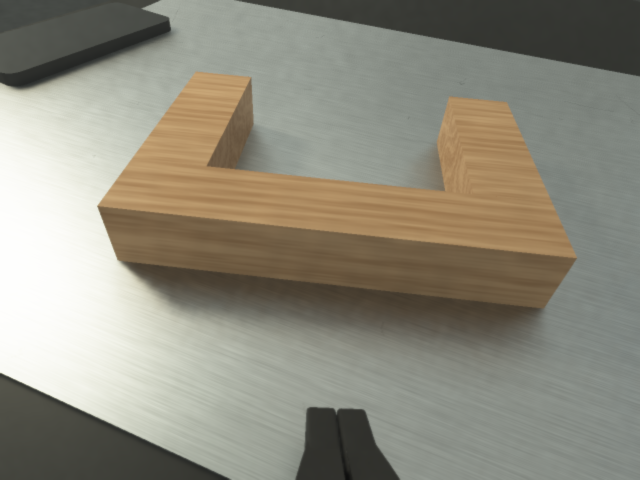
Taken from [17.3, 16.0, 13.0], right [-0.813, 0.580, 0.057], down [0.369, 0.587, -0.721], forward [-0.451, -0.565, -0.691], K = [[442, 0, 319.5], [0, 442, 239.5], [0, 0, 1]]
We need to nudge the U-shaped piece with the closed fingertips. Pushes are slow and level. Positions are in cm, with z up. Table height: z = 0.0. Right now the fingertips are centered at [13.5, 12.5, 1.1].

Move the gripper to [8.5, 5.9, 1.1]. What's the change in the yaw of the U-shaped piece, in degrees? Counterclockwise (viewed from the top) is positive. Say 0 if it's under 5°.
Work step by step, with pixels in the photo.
The push goes from [335, 426] to [336, 223].
In the photo, it goes mostly up.
The center of mass is at [338, 187]. Projected to the push's height, it's at [337, 191].
The push's line passes through the center of mass.
Pushing up, through the center of mass, slides it with almost no turn.
Answer: 0
